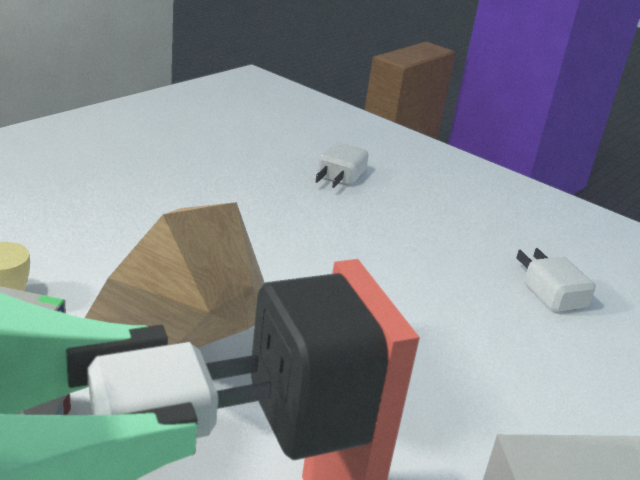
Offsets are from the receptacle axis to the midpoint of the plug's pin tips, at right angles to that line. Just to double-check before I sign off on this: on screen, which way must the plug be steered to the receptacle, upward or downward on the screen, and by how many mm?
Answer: Upward, 6.1 mm
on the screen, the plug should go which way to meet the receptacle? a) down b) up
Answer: b
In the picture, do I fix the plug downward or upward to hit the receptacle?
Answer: Fix it upward in the picture.
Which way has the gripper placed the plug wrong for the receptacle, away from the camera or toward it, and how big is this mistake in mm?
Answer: Toward the camera, 6.6 mm.
